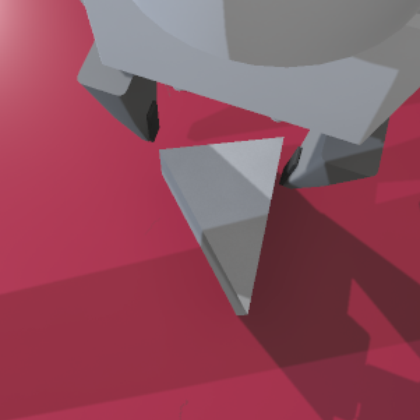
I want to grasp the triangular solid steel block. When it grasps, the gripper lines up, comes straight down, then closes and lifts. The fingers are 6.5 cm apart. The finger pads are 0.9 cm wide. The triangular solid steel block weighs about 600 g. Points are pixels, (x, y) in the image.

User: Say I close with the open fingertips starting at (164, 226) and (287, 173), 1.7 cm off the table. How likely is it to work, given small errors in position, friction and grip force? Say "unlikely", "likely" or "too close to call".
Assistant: too close to call
